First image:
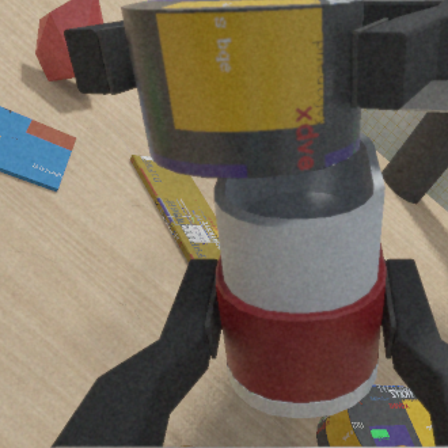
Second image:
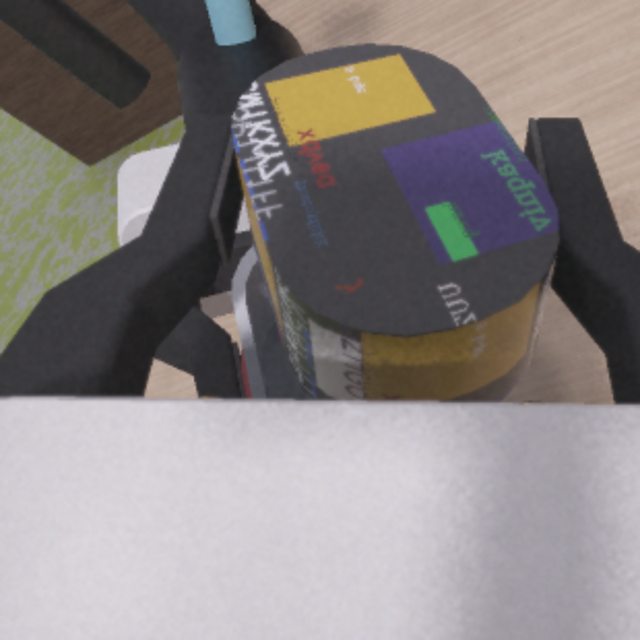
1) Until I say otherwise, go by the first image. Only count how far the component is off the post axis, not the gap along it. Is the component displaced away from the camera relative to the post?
No
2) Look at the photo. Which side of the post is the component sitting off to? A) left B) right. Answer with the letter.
A
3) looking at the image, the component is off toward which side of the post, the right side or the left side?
the left side
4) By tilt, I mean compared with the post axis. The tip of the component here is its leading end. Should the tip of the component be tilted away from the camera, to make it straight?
Yes
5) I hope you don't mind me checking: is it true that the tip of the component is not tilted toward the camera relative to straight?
No
